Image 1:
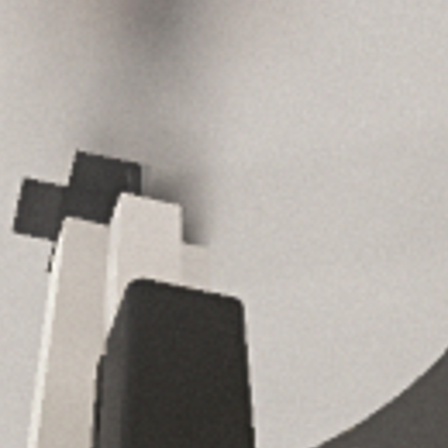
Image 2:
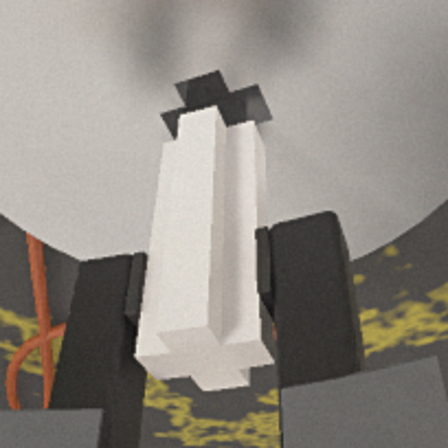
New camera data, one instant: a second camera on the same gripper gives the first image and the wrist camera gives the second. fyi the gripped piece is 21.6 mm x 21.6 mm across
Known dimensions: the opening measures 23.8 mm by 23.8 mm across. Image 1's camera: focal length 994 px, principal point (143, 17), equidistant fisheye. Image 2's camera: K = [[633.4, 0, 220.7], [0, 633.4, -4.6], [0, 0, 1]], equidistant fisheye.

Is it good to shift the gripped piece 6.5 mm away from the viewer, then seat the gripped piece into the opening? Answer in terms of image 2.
No. That move goes the wrong way. Roll the gripped piece 2.4° anticlockwise, as seen from its back end. Shift the gripped piece 6.5 mm toward the viewer. Then slide it straight in.
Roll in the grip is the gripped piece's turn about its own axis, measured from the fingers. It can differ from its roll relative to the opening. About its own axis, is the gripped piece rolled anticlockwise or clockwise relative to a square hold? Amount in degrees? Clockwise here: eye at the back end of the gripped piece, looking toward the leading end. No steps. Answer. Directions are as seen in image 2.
0.0°
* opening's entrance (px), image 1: (96, 221)
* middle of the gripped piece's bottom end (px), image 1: (130, 254)
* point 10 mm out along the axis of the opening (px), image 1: (92, 266)
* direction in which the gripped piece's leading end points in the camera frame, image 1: [0.02, -0.46, 0.89]
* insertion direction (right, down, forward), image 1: [0.02, -0.46, 0.89]
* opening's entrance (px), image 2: (216, 116)
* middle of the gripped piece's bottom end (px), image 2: (214, 145)
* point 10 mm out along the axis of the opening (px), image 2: (215, 145)
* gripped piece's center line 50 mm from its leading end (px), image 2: (206, 329)
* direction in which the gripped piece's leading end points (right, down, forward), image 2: [0.02, -0.46, 0.89]
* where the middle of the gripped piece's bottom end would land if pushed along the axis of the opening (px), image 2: (214, 138)
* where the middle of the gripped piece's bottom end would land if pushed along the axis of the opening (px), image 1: (131, 243)
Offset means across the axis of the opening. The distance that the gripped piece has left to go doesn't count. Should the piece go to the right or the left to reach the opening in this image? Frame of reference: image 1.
The left
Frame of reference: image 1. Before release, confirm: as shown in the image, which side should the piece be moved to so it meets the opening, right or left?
Left
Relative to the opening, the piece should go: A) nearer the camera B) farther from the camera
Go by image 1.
A
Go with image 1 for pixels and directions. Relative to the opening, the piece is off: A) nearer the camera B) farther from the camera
B
